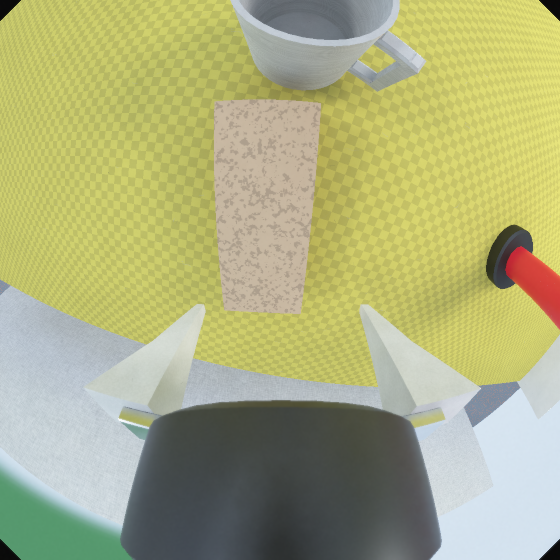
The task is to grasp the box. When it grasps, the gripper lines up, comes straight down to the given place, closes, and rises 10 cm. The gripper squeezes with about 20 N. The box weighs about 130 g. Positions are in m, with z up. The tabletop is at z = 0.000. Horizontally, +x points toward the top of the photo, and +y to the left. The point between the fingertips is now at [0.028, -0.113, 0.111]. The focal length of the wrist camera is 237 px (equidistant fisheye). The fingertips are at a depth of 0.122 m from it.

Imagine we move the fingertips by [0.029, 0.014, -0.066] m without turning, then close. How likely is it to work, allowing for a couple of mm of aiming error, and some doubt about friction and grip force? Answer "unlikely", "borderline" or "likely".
likely
